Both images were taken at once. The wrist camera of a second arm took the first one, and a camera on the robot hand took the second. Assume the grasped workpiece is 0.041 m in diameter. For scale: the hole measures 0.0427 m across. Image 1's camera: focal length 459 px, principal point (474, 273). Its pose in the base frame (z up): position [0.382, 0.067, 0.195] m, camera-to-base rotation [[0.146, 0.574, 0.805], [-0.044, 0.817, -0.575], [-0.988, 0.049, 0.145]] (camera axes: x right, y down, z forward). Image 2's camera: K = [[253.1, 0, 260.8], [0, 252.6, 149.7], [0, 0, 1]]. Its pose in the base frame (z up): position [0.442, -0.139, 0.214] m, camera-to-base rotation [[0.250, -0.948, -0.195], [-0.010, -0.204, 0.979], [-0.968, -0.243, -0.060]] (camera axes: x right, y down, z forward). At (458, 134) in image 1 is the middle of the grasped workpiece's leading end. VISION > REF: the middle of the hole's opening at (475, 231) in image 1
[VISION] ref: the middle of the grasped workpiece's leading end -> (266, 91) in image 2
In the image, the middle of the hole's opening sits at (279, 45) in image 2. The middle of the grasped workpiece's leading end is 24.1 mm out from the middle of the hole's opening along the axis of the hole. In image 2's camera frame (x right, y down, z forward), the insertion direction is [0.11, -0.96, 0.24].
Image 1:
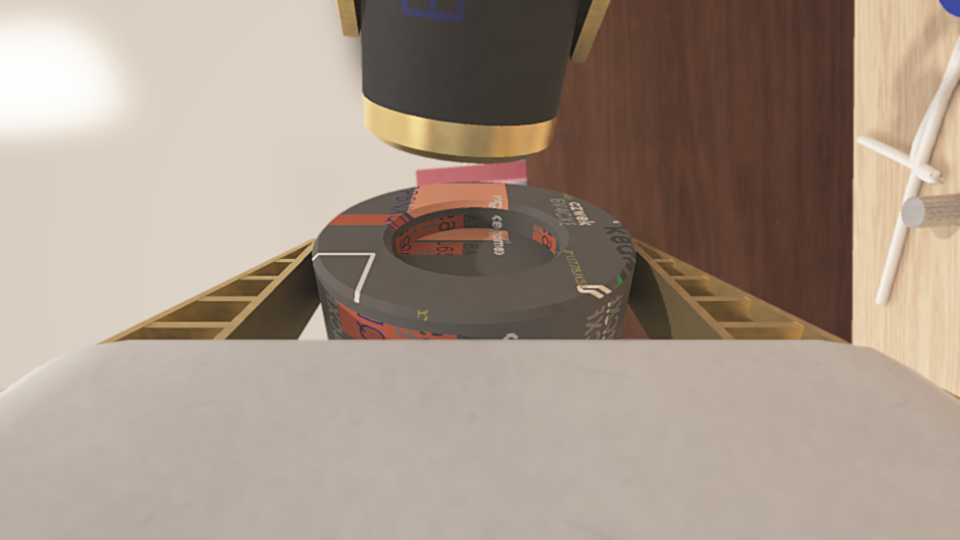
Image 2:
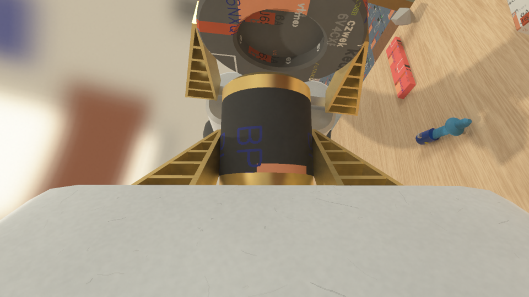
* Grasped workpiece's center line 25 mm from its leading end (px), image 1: (469, 5)
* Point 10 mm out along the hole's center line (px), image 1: (476, 193)
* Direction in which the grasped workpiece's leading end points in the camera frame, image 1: [-0.11, 0.84, 0.53]
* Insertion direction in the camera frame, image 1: [0.00, 0.87, 0.49]
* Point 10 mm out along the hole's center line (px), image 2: (277, 63)
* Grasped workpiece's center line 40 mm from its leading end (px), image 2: (266, 175)
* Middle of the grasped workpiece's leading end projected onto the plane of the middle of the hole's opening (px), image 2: (271, 47)
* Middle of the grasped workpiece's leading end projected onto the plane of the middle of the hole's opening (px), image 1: (460, 234)

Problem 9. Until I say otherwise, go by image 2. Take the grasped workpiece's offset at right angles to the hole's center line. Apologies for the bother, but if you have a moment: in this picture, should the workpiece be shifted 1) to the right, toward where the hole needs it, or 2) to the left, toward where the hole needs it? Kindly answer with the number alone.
1

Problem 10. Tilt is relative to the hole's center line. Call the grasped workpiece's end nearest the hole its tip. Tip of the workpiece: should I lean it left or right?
Right.

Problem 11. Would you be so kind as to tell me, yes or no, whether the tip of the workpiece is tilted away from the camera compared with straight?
No

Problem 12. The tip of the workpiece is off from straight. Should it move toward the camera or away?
away
